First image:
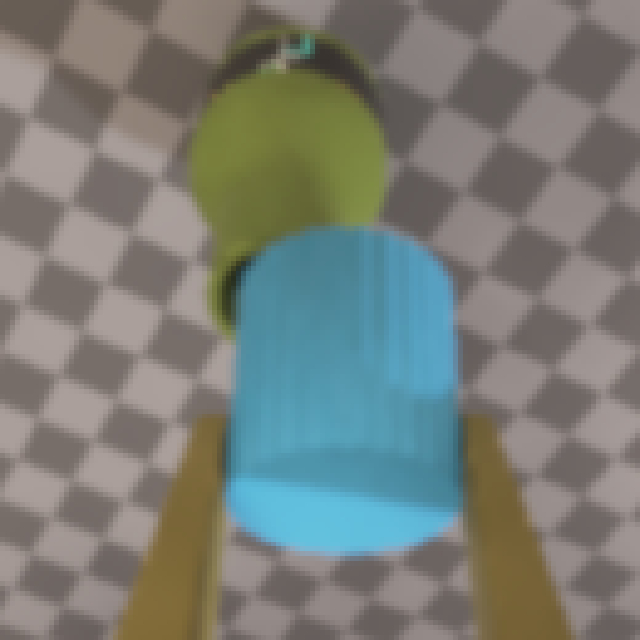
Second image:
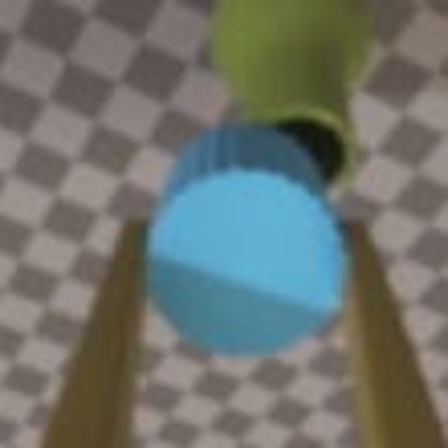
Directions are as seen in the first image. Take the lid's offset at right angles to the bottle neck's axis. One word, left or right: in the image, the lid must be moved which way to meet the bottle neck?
left

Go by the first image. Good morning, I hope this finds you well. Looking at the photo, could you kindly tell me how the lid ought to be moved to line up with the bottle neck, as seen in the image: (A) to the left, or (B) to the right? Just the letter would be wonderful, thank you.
A

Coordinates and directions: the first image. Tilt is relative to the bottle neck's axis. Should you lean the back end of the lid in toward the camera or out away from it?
toward

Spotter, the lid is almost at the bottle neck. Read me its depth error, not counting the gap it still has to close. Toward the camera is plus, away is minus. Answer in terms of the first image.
+4 mm
